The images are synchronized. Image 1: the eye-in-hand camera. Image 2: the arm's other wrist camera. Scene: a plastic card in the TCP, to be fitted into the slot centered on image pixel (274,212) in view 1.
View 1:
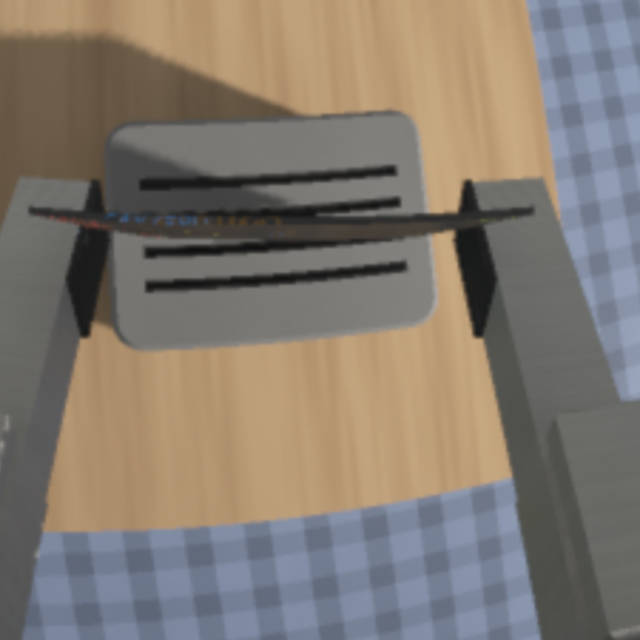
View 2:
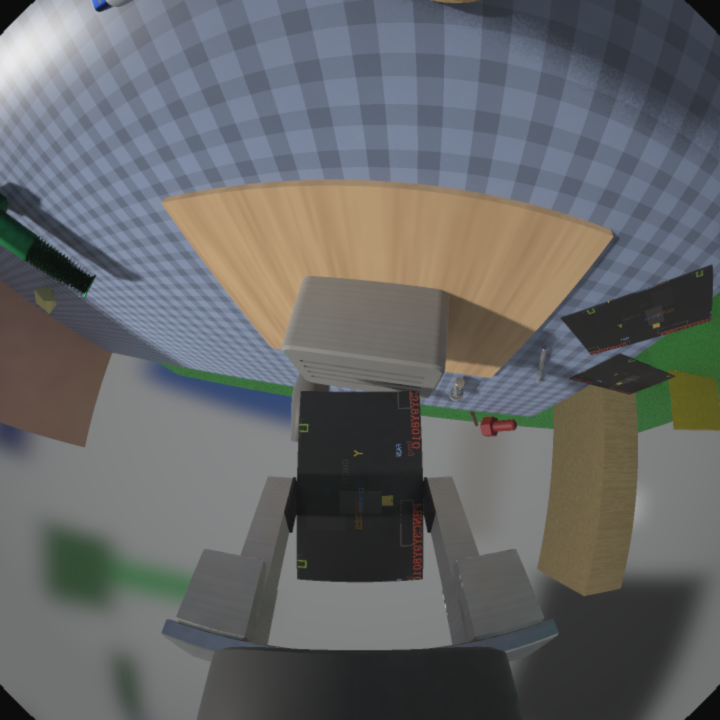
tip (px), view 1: (281, 238)
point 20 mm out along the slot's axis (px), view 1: (292, 206)
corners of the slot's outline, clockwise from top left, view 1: (141, 212), (400, 196), (401, 207), (141, 224)
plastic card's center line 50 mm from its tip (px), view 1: (281, 231)
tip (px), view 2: (360, 391)
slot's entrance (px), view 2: (363, 379)
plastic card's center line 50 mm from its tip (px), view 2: (360, 504)
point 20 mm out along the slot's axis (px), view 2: (355, 420)
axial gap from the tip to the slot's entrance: 7.6 mm
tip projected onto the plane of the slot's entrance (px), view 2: (362, 375)
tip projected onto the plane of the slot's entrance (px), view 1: (275, 239)

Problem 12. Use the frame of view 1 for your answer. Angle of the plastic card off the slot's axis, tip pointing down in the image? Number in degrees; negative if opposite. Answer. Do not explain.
-1

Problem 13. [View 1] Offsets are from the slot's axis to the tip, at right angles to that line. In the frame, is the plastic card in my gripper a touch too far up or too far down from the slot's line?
down

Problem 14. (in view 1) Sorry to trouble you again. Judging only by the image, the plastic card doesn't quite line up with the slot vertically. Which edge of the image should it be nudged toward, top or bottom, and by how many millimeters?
Top, 5.8 mm

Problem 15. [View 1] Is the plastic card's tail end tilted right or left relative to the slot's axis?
left

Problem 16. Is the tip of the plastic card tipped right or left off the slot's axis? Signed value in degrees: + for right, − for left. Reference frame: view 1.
10

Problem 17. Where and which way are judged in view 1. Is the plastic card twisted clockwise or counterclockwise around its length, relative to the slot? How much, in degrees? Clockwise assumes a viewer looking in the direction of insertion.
clockwise, 5°

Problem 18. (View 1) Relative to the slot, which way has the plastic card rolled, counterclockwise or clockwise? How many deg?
clockwise, 5°
